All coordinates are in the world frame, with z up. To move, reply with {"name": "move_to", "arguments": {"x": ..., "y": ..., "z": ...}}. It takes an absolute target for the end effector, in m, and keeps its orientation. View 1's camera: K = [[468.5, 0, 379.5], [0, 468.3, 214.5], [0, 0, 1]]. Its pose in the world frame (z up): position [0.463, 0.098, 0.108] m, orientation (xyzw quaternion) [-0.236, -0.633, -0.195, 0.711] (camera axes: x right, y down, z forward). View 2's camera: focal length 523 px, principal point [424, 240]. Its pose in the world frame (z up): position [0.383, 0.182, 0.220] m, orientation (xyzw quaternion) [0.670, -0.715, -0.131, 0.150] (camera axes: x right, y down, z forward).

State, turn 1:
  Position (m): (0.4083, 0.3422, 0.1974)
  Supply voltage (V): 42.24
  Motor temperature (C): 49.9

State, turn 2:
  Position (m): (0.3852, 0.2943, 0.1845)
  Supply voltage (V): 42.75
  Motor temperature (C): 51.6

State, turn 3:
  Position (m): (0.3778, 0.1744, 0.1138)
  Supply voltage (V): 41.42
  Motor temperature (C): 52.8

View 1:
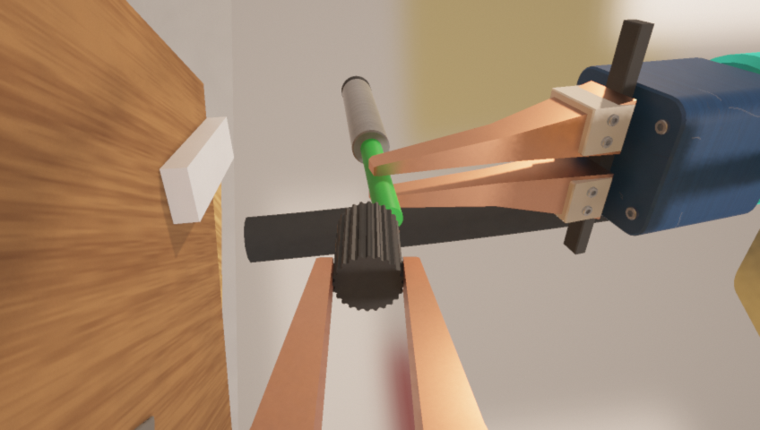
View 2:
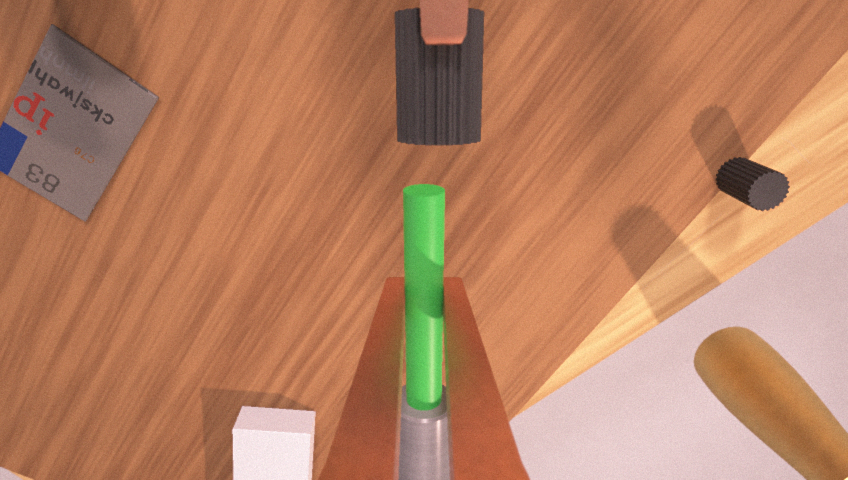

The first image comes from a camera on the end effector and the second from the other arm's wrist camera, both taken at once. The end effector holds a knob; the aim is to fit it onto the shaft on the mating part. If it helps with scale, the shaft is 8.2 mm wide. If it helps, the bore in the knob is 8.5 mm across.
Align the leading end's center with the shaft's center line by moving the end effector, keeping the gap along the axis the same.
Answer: {"name": "move_to", "arguments": {"x": 0.3780, "y": 0.1777, "z": 0.1208}}
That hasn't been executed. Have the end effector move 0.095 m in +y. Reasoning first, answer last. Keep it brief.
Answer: Now at (0.3778, 0.1744, 0.1138)
Move by (0.0000, 0.0950, 0.0000)
x: 0.3778 + 0.0000 = 0.3778
y: 0.1744 + 0.0950 = 0.2694
z: 0.1138 + 0.0000 = 0.1138
So: {"name": "move_to", "arguments": {"x": 0.3778, "y": 0.2694, "z": 0.1138}}
